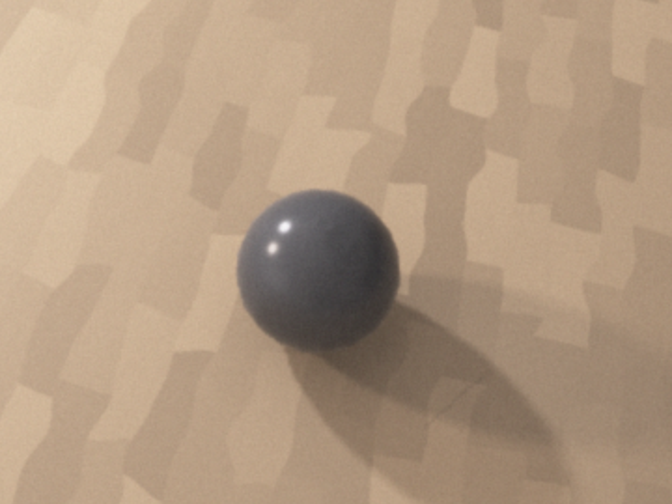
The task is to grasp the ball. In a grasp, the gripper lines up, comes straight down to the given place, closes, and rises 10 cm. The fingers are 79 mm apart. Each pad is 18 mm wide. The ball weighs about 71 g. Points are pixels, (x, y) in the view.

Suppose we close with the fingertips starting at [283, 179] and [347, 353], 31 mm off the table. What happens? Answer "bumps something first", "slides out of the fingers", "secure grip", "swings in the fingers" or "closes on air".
secure grip
